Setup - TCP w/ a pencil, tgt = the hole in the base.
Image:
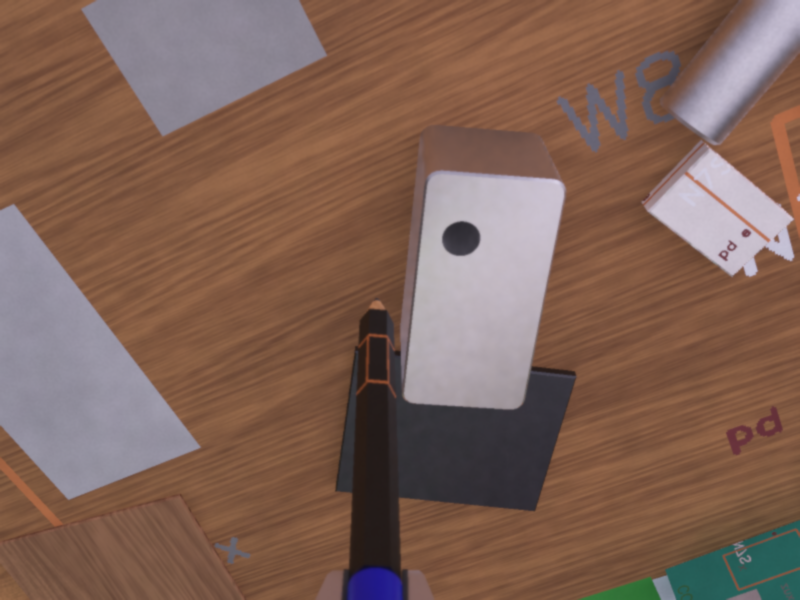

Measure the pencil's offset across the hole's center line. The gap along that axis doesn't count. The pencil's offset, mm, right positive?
-22.6 mm
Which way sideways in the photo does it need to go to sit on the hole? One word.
right
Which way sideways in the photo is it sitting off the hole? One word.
left
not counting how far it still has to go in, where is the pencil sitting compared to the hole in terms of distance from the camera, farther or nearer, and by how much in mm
farther, 12.0 mm
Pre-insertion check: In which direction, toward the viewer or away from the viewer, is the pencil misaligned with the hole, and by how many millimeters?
Away from the viewer, 12.0 mm
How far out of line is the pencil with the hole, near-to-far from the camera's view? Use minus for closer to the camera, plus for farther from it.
+12.0 mm
